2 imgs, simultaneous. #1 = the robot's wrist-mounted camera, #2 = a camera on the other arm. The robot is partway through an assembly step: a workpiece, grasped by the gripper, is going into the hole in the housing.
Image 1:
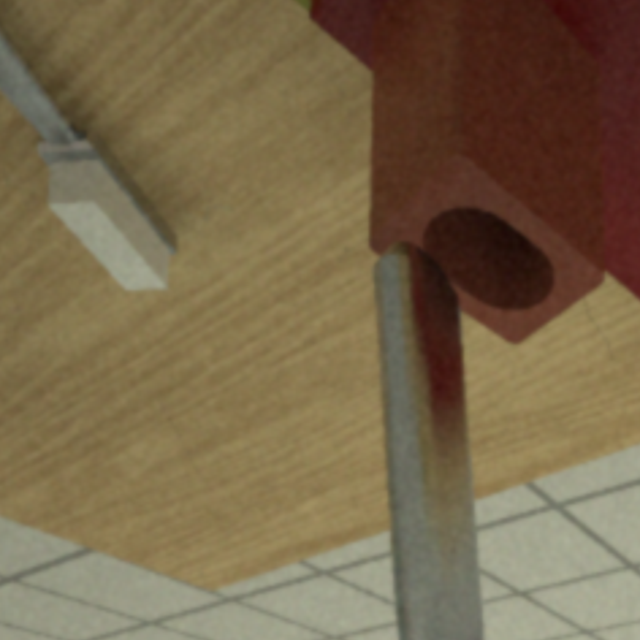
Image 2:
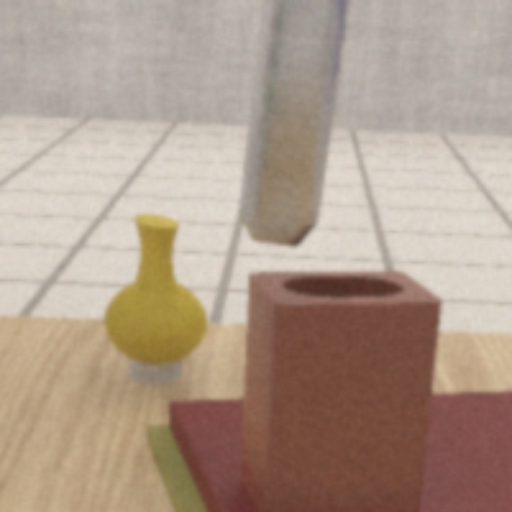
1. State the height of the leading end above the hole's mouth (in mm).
7.7
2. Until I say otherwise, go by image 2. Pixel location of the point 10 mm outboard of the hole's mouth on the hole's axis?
[347, 226]
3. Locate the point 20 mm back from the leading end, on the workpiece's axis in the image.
[291, 114]
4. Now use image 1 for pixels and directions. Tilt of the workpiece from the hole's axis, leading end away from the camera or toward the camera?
toward
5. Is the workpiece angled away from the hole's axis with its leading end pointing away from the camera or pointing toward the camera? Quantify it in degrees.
3° toward
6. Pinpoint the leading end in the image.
[415, 261]
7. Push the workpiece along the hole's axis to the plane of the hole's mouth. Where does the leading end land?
[416, 213]
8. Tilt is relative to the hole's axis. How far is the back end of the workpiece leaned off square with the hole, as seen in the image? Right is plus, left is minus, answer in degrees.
4°
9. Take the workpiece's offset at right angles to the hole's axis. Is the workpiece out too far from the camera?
No
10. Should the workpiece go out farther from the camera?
Yes
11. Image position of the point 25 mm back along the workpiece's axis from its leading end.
[427, 429]
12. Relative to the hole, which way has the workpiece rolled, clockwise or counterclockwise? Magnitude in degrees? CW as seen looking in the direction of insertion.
12° clockwise
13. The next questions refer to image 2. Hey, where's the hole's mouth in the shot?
[342, 286]
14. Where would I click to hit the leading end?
[275, 242]
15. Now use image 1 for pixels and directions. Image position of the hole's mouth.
[490, 262]
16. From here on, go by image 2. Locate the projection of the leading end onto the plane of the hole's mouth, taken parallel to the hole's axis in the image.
[273, 288]
